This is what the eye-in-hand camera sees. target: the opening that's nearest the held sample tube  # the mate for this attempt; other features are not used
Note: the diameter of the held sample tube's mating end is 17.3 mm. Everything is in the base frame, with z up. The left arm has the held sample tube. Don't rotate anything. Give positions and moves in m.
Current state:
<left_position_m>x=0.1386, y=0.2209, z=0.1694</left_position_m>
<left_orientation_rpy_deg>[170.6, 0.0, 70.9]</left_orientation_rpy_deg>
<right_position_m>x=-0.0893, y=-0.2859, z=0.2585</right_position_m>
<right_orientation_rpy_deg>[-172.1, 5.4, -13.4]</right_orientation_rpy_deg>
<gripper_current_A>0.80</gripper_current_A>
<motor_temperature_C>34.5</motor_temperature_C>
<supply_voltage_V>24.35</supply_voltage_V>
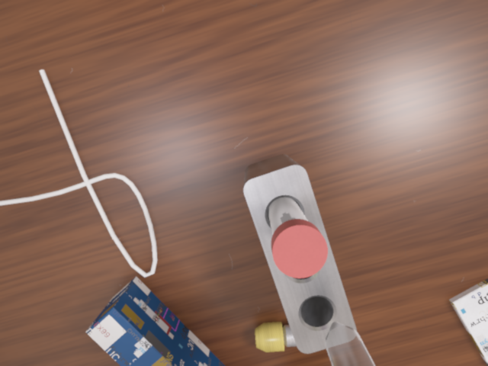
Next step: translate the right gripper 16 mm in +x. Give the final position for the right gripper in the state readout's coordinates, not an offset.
x=-0.0733, y=-0.2859, z=0.2585
